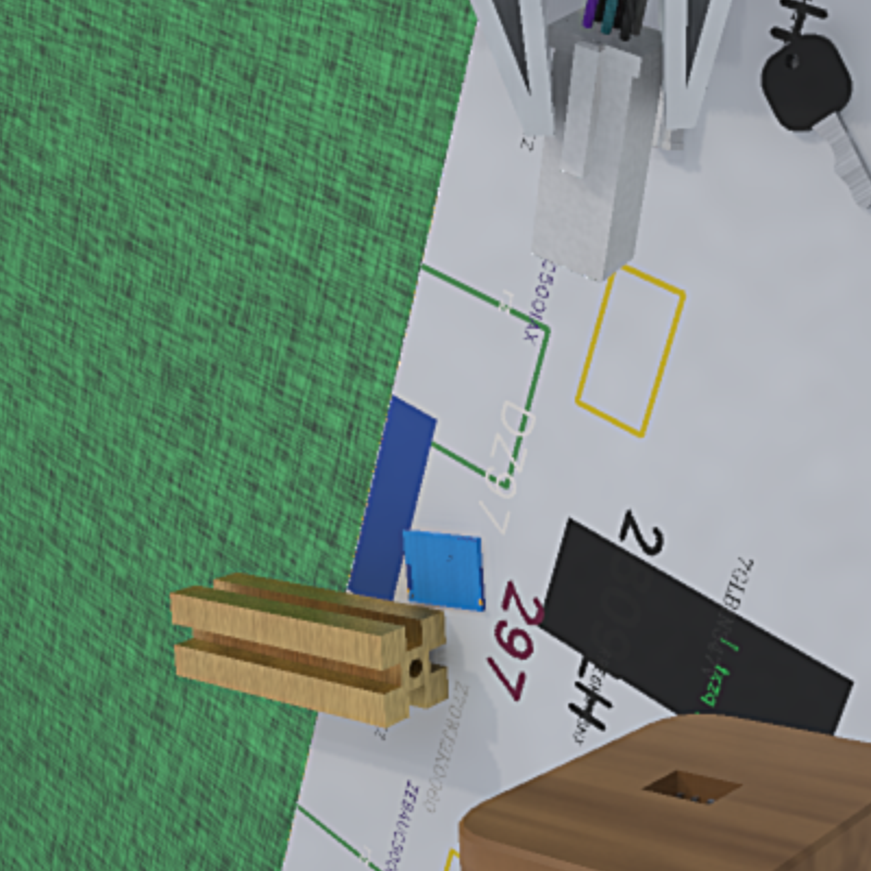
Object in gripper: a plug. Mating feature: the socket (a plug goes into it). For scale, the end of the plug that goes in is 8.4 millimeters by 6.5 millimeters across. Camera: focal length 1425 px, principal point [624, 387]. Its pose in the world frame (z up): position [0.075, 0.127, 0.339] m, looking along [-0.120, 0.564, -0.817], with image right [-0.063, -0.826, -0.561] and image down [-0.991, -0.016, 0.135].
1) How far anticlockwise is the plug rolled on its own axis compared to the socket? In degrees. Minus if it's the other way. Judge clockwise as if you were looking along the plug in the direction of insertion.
+9
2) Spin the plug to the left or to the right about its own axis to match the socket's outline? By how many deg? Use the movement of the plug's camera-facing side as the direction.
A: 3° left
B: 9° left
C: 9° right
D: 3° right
B
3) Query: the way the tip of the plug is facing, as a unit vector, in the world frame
[-0.86, 0.42, -0.28]
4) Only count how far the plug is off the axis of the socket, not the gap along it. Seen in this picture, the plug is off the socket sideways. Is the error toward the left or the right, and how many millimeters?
Toward the left, 9.5 mm
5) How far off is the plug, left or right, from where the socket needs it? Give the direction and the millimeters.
9.5 mm left
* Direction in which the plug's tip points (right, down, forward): [-0.14, 0.81, 0.57]
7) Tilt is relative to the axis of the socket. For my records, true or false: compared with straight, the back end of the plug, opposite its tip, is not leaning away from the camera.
True
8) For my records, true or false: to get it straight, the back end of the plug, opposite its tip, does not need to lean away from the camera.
False
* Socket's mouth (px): [692, 786]
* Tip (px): [582, 257]
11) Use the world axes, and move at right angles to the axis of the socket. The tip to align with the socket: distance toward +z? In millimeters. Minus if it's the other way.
-7.5
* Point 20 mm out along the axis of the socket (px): [686, 604]
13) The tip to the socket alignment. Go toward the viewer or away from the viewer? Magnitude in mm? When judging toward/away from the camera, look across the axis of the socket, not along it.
2.6 mm away
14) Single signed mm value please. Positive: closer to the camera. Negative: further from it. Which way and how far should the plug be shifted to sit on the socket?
-2.6
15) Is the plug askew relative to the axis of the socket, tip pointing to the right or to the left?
Left
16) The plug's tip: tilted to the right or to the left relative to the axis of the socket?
Left
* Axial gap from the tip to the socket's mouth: 57.1 mm
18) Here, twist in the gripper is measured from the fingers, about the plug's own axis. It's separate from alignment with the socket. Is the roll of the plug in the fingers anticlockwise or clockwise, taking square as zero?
Clockwise
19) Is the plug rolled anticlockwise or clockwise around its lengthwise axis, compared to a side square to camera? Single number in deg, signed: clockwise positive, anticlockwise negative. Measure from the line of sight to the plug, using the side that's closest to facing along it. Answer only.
+27
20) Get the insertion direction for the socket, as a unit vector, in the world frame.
[-1.00, 0.00, 0.05]
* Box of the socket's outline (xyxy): [640, 770, 743, 805]
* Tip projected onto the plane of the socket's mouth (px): [603, 799]
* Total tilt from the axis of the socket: 32°
